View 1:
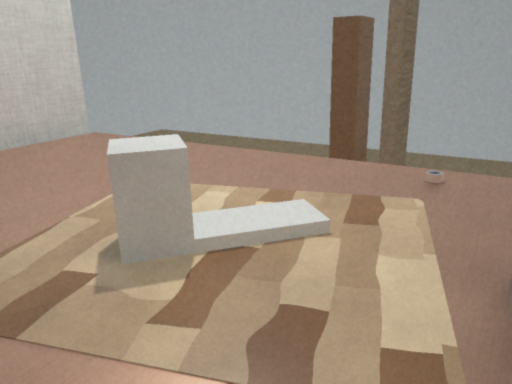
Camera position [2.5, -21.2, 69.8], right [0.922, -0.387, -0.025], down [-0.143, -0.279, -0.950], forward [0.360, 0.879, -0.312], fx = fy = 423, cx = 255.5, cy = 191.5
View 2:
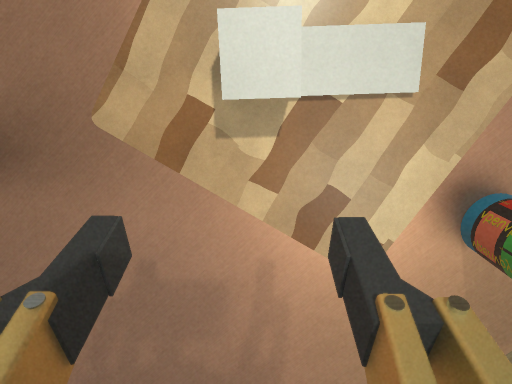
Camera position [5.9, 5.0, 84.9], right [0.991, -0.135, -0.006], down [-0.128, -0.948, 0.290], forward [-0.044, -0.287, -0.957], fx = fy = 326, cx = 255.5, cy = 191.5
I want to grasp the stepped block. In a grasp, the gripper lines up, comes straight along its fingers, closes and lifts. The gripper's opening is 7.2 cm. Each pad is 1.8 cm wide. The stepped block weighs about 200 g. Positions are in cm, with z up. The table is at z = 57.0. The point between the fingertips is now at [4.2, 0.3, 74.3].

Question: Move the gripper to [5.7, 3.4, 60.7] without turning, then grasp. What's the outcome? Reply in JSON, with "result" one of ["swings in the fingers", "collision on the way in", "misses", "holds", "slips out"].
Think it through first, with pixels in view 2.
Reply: Open fingertips: [208, 116] and [307, 116]
Their height above the table: 3.7 cm
Way in: clear.
Between the pads: nothing. They close 0.4 cm to the side of it.
Answer: {"result": "misses"}
